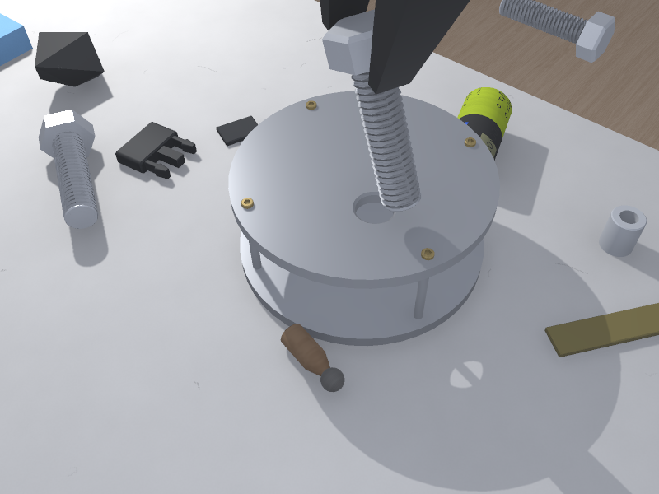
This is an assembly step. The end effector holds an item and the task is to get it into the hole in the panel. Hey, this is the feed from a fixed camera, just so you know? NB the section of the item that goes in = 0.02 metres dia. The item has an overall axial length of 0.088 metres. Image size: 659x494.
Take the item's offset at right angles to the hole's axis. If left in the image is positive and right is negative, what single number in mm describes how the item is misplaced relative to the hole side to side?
-13.0 mm
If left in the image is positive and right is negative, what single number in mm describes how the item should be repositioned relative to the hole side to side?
+13.0 mm
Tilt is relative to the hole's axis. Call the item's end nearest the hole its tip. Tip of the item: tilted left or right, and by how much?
Right by 15°
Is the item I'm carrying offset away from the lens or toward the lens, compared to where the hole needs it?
It's offset toward the lens.
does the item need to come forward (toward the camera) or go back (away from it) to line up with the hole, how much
back, 7.4 mm
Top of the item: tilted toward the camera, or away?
Away
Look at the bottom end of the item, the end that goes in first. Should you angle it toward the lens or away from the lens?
away
